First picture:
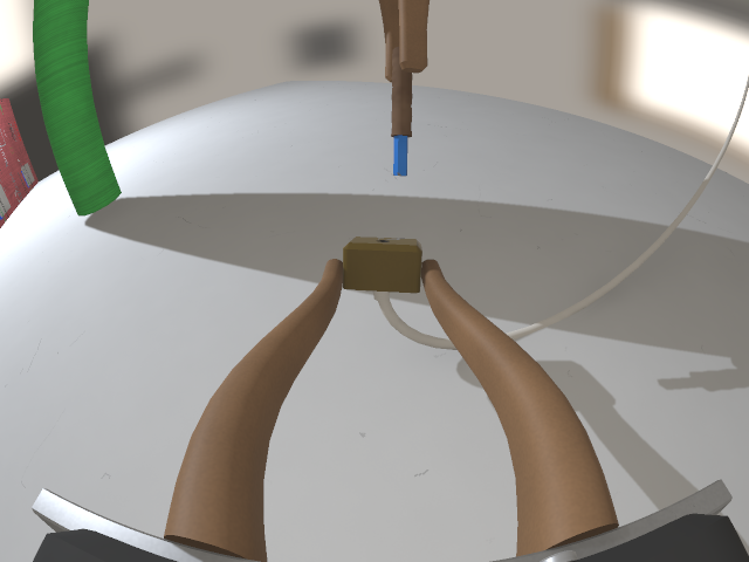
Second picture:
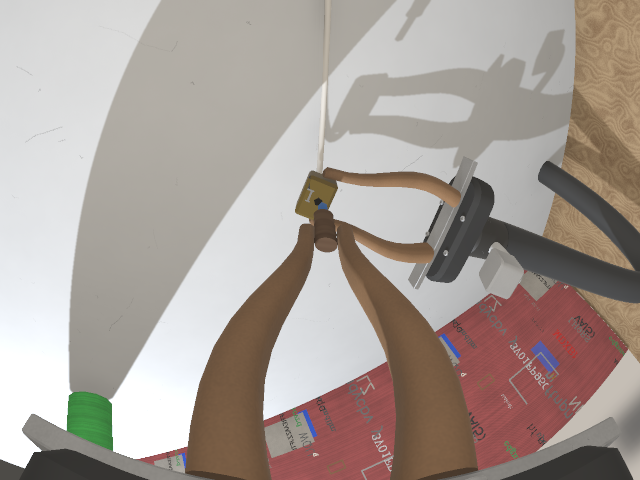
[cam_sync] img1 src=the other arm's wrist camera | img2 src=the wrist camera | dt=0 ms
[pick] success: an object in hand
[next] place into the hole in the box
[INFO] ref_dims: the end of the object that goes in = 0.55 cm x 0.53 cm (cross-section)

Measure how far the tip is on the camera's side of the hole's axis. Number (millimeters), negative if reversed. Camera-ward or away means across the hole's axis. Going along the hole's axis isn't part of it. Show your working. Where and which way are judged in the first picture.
The first picture: tip at (400, 175), hole at (383, 241)
The second picture: tip at (322, 206), hole at (318, 201)
Let g be the gap along the axis, d the offset away from the first picture's camera, and s the offset to the right in the first picture
s ≈ 6.2 mm
In the first picture it looks 25.9 mm out along the axis: 0.99 g + 0.14 d = 25.9
In the second picture it looks 2.7 mm across the axis (right is positive): -0.95 d + 0.32 s = 2.7
Solving: g = 26.3 mm, d = -0.8 mm
Answer: +0.8
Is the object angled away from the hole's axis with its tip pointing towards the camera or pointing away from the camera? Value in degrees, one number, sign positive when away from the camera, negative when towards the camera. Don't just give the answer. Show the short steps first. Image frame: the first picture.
If it were straight, the object would be seen about 93° from end-on
It's seen about 91° from end-on
Its rear end leans 93 - 91 = 2° towards the camera, so its tip points away from the camera
Answer: +2
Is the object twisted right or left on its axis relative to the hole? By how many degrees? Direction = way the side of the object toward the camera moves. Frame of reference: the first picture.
Unclear from this view: probably between 1 degree left and 29 degrees right. I'd look again from closer, or from another side.
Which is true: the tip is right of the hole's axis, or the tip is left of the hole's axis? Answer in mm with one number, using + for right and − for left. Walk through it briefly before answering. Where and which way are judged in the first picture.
Tip at (400, 175), hole at (383, 241)
Gap along the axis ≈ 26.3 mm
Pushed straight in, it lands at (398, 241)
Its miss has a component of 15.6 px right
Scale that way ≈ 2.5 px/mm
Offset = 15.6 / 2.5 = 6.2 mm
Answer: +6.2
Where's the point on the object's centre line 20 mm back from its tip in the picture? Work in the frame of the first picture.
(401, 125)
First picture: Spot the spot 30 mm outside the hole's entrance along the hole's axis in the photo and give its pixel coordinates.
(384, 166)
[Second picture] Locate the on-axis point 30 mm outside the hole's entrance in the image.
(318, 217)
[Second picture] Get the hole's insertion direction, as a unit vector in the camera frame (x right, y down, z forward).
[0.02, -0.42, 0.91]
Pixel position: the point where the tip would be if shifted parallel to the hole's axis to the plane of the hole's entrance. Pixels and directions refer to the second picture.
(322, 194)
